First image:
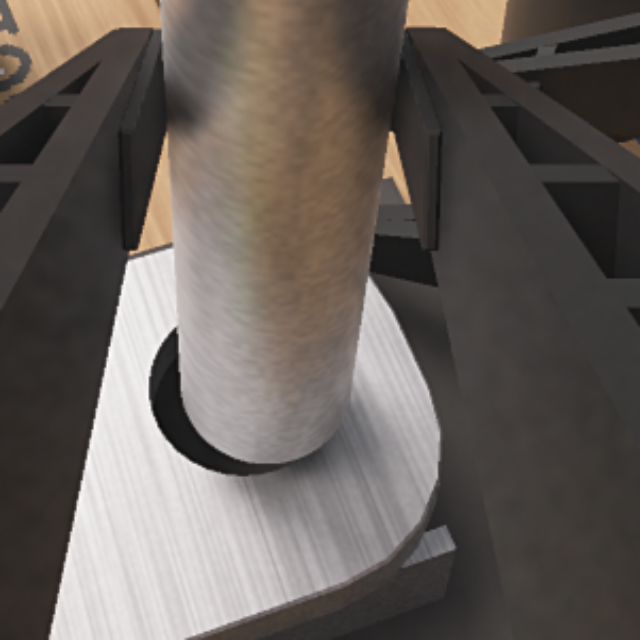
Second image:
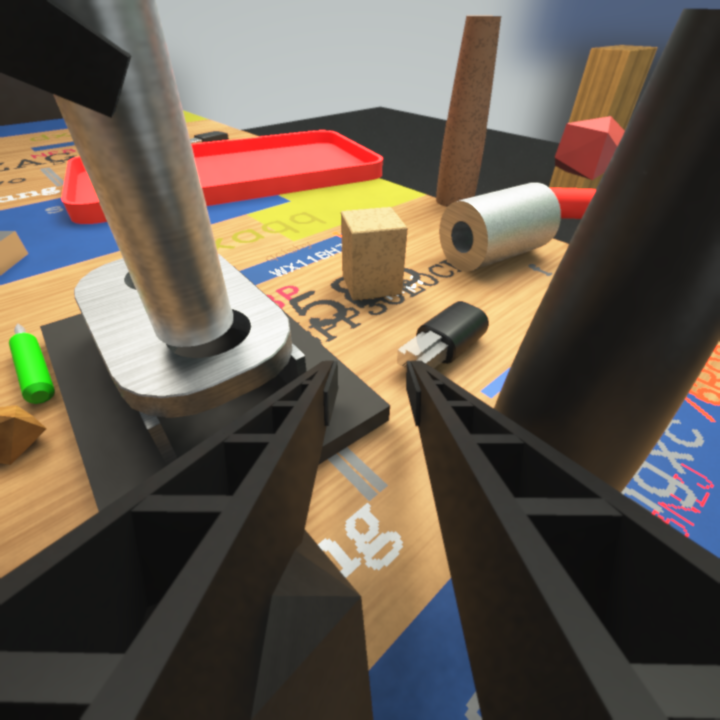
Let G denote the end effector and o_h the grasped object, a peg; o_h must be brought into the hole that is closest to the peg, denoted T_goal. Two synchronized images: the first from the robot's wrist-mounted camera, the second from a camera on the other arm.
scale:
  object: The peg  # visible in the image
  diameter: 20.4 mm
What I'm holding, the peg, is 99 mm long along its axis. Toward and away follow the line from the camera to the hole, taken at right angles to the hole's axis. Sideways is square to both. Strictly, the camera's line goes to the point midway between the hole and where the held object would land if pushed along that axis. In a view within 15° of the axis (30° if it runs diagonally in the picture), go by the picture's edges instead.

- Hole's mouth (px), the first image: (243, 383)
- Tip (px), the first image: (265, 382)
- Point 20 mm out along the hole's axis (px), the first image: (240, 301)
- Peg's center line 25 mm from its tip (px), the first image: (270, 272)
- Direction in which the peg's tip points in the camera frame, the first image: [-0.01, 0.66, 0.75]
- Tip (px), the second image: (194, 322)
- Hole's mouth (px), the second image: (209, 330)
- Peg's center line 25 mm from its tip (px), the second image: (165, 235)
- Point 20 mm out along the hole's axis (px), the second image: (190, 268)
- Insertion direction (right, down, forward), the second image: [-0.01, 0.75, 0.66]
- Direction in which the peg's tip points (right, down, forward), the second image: [-0.02, 0.73, 0.68]
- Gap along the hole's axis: 6 mm
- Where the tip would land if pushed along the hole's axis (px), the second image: (199, 338)
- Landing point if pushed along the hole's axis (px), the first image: (266, 403)
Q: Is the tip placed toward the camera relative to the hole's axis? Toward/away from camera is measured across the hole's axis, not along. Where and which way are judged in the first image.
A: Yes
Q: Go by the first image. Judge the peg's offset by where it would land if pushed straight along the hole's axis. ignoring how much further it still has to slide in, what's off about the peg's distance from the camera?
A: it's too close
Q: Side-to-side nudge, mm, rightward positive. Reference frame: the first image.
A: -3 mm
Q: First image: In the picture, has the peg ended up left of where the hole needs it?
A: No
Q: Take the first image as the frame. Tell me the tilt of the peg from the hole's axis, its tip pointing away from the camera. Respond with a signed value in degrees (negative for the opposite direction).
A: 0
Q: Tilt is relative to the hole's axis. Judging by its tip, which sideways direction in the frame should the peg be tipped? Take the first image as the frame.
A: Right
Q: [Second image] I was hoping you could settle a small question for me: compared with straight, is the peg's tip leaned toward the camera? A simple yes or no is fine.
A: No
